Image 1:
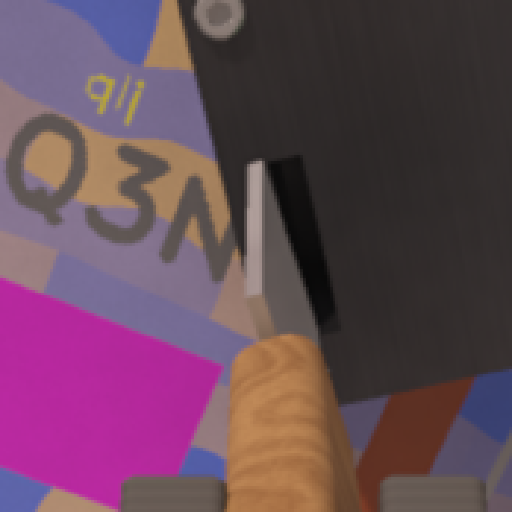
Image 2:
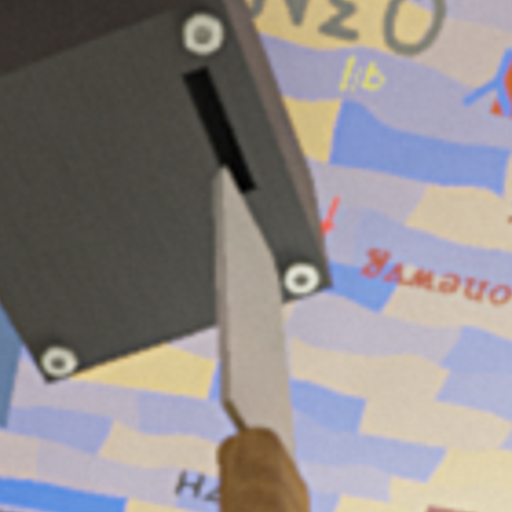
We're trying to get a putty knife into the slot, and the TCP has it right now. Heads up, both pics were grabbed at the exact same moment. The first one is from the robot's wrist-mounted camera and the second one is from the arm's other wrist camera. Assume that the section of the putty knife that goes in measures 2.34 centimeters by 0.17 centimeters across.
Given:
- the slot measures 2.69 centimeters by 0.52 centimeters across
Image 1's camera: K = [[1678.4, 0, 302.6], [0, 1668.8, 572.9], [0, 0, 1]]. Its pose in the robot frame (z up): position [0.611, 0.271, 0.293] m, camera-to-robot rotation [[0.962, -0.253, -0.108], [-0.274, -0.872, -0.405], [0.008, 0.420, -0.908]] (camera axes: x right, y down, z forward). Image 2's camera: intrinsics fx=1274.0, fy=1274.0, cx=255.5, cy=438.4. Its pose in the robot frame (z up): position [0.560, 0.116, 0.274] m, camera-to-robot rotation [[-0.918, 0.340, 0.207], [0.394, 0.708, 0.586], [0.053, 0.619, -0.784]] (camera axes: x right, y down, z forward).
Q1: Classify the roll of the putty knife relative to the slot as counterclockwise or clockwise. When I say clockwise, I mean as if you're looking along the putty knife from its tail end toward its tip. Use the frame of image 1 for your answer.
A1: counterclockwise

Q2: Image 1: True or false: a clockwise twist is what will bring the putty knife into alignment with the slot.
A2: True

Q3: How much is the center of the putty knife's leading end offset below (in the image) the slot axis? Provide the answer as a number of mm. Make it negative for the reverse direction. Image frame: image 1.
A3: -6.7
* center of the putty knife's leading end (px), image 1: [283, 234]
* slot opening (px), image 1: [305, 248]
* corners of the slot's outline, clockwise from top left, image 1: [266, 162], [301, 154], [341, 330], [308, 337]
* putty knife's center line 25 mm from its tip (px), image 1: [285, 283]
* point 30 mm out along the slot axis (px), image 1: [307, 303]
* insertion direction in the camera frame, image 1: [-0.01, -0.42, 0.91]
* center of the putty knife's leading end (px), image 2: [246, 212]
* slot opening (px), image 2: [220, 133]
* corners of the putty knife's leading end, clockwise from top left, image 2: [220, 168], [224, 166], [271, 254], [266, 256]
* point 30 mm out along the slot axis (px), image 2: [225, 209]
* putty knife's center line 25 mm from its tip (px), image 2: [251, 285]
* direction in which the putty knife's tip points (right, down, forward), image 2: [-0.04, -0.62, 0.78]
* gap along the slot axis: 19.6 mm
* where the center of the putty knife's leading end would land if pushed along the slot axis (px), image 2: [241, 163]
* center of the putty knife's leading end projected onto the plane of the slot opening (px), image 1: [283, 202]
